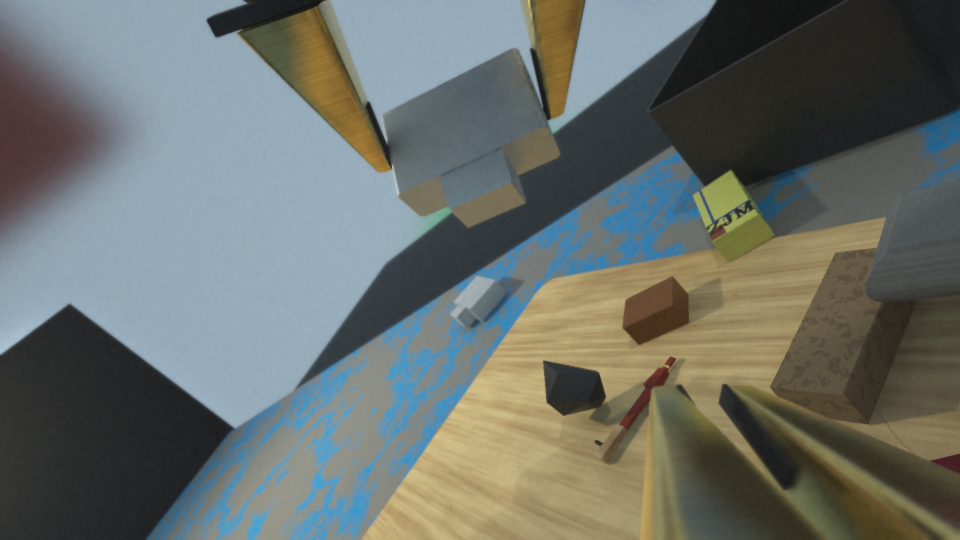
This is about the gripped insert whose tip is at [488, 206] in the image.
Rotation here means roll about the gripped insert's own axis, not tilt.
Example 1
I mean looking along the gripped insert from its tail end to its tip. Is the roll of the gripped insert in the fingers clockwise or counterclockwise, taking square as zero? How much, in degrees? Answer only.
Clockwise, 12 degrees
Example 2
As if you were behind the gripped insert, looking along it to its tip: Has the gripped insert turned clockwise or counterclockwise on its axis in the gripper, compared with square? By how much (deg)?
Clockwise, 12 degrees
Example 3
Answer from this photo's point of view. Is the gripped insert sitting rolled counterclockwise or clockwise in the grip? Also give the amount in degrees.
Counterclockwise, 12 degrees
